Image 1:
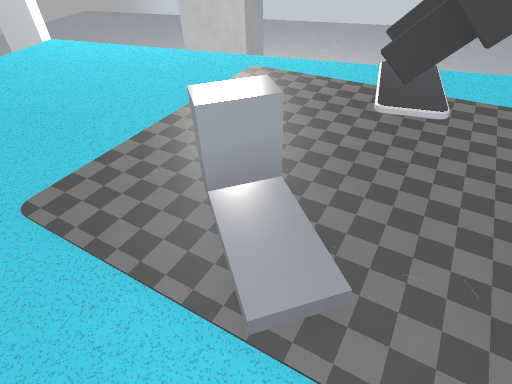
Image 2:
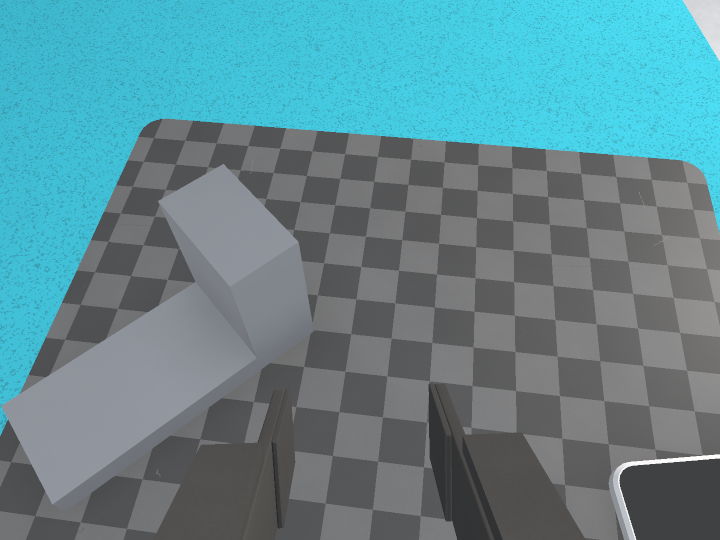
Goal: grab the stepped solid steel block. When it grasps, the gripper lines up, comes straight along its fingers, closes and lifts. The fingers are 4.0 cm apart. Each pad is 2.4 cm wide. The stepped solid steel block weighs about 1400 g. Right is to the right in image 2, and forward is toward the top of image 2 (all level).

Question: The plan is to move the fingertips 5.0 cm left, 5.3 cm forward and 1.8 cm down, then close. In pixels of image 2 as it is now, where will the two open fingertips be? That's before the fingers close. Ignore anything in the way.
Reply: (172, 301) and (280, 297)

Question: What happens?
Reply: It slips out of the fingers as they lift.
